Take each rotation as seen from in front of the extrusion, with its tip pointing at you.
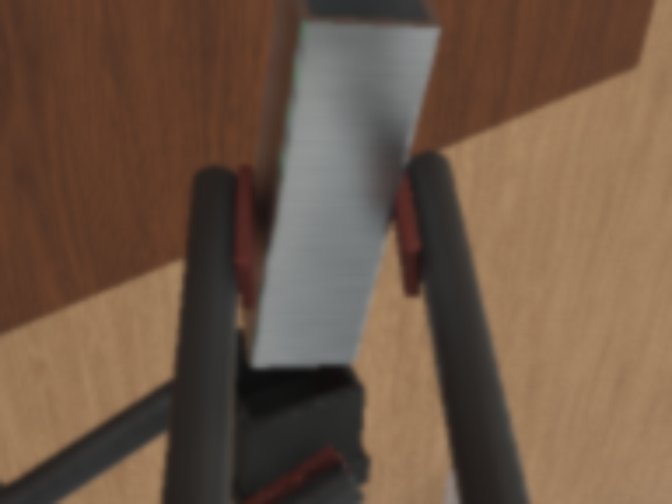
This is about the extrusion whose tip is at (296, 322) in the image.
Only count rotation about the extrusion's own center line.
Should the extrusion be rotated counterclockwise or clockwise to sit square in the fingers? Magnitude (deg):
counterclockwise, 6°
